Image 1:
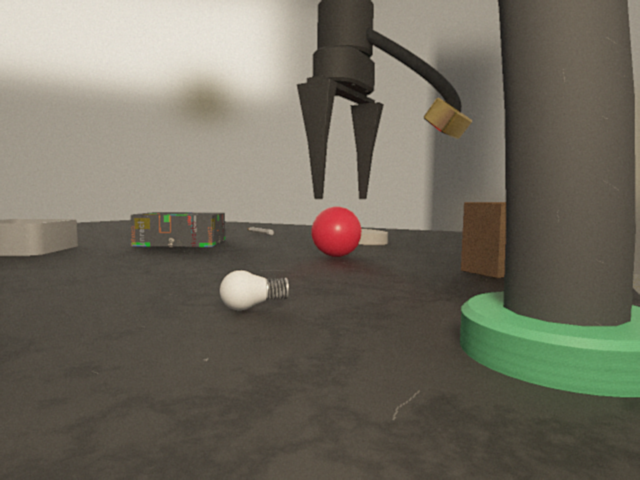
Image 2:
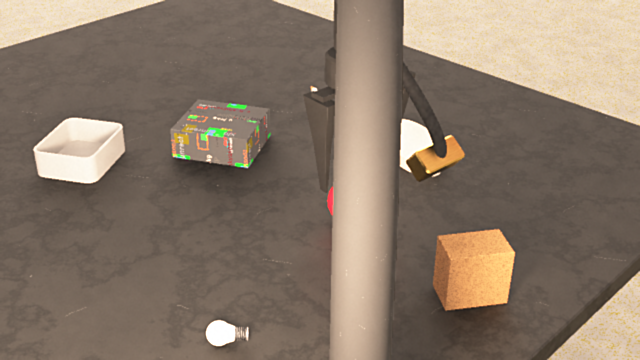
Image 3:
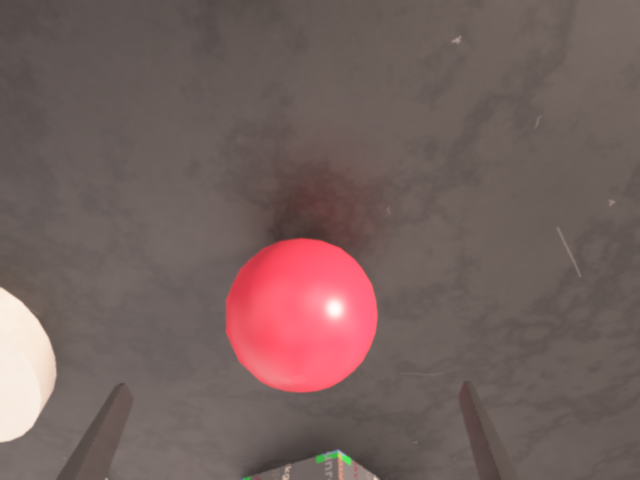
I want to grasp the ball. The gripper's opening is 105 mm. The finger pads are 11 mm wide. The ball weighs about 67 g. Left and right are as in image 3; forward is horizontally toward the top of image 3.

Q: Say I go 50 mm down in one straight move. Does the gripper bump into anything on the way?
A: No.
